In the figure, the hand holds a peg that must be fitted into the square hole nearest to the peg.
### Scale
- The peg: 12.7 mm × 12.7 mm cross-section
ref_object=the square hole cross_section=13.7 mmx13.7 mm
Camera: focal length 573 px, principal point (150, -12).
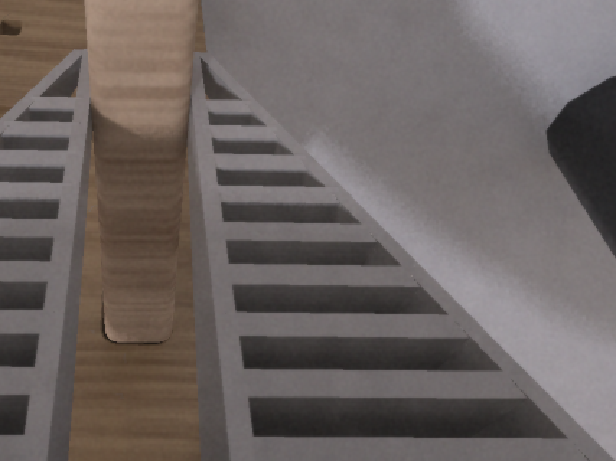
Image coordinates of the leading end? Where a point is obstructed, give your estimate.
(138, 306)
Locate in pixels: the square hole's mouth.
(136, 306)
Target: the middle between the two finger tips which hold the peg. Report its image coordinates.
(141, 61)
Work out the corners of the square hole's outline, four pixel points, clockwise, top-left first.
(105, 271), (169, 273), (171, 343), (101, 342)
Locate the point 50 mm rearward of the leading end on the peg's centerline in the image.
(140, 135)
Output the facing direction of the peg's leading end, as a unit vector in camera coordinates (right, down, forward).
[-0.02, 0.82, 0.58]
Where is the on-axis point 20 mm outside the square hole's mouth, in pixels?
(142, 259)
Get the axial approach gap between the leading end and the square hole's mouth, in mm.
6.6 mm
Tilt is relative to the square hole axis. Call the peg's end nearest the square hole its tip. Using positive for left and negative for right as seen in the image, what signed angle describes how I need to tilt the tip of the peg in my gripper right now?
4°
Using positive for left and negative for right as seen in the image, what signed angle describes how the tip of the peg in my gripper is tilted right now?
-4°
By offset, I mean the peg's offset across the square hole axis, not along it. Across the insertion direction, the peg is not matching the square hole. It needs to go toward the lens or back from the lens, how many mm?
Back from the lens, 2.8 mm.
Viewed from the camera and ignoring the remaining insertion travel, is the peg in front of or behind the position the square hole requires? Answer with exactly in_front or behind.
in_front
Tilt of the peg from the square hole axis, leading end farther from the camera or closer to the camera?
Closer
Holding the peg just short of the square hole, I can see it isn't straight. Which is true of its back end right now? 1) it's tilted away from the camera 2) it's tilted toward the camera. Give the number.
1
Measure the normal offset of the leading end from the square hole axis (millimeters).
2.8 mm
